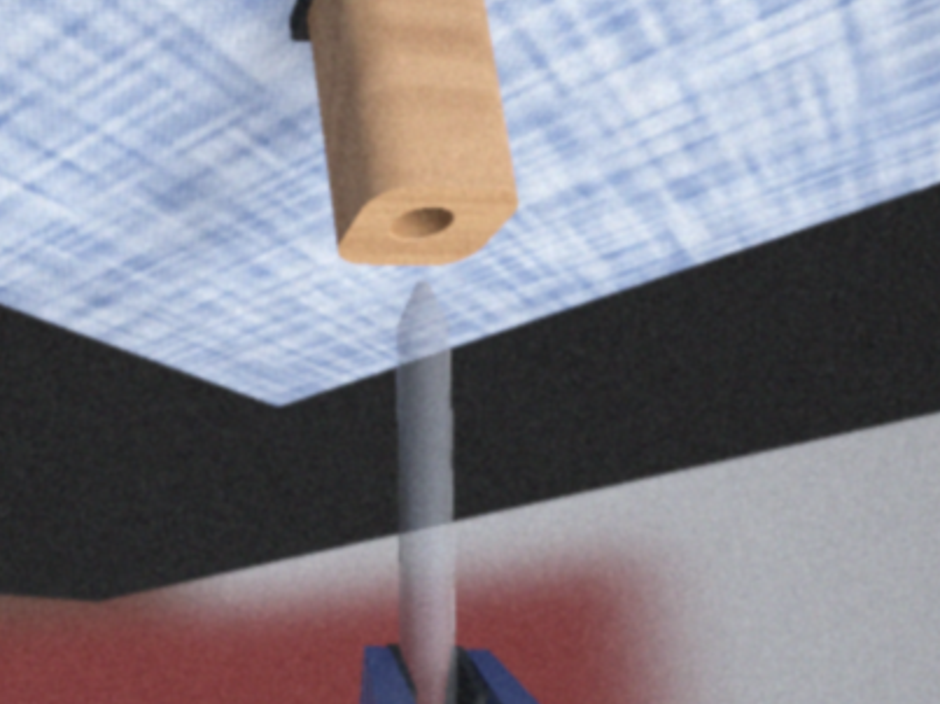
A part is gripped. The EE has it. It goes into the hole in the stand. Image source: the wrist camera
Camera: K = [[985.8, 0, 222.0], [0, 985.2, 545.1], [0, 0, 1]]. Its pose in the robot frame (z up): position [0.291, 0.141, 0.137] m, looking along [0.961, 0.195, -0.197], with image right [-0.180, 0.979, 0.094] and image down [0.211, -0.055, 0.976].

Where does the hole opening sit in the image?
(421, 224)
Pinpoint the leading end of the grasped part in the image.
(422, 283)
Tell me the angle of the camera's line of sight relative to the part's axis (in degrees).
63.8°
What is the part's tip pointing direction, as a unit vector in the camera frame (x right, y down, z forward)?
[0.03, -0.98, 0.20]
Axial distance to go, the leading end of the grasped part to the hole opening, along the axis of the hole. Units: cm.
1.03 cm
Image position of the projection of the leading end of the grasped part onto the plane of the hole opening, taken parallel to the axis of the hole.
(414, 228)
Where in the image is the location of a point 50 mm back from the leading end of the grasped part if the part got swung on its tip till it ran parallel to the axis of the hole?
(463, 568)
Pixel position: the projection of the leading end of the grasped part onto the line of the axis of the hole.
(429, 279)
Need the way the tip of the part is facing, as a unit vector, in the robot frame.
[-0.02, 0.12, -0.99]
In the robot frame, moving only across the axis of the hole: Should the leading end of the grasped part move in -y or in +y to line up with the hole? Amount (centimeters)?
+y, 0.07 cm
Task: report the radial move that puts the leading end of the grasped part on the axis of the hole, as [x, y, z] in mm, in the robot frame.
[-1.4, 0.7, 0.0]
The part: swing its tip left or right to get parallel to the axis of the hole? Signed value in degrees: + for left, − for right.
6.7
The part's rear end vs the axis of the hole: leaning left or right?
left
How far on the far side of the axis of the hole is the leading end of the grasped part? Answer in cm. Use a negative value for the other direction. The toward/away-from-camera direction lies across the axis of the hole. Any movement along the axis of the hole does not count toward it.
0.09
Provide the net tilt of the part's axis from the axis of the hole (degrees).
7.0°
